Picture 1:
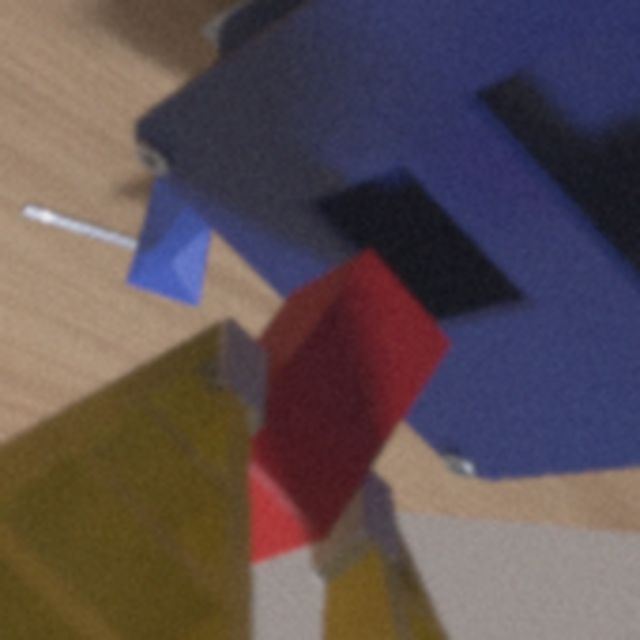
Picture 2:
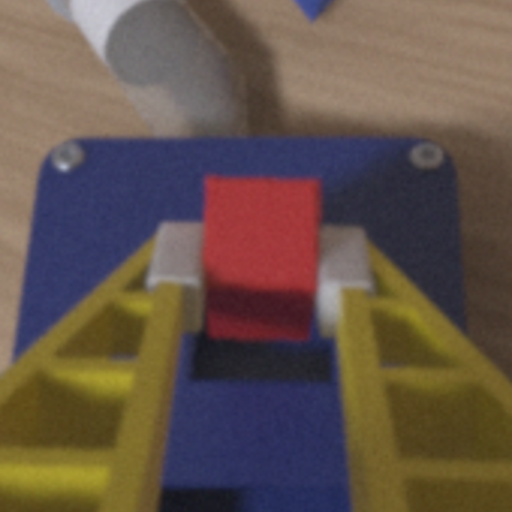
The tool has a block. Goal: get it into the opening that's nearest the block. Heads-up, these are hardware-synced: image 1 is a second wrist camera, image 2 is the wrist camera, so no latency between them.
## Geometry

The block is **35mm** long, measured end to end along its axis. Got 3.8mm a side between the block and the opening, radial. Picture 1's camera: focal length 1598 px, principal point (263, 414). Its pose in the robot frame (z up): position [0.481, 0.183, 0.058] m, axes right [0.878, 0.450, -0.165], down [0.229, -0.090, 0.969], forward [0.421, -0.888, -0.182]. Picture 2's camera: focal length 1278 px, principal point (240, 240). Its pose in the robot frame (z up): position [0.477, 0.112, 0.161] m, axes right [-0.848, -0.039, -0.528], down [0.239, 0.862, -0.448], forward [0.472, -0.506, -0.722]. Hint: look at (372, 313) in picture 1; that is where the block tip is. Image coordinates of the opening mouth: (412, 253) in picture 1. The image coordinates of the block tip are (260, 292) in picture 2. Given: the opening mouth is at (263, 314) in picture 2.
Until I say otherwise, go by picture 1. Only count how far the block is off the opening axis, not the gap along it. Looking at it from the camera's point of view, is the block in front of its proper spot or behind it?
front
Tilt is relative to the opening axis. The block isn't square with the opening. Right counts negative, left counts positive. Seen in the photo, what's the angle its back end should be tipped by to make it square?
2°
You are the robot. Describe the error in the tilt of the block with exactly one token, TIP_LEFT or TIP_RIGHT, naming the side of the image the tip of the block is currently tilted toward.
TIP_LEFT
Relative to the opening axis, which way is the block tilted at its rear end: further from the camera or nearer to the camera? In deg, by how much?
nearer, 15 degrees
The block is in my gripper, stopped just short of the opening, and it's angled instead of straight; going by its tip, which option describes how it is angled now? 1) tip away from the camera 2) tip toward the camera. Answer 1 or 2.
1
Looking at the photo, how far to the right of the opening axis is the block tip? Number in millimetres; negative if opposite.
0
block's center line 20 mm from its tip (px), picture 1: (298, 420)
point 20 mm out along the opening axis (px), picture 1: (325, 369)
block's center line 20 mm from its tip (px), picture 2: (261, 260)
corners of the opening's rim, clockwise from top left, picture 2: (199, 254), (332, 255), (332, 378), (191, 376)
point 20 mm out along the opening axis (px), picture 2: (258, 255)
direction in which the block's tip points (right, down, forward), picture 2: [0.01, 0.27, 0.96]
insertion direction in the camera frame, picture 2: [0.06, 0.51, 0.86]
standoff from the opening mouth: 11 mm
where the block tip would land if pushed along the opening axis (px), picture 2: (263, 322)
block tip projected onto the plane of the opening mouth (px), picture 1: (419, 251)
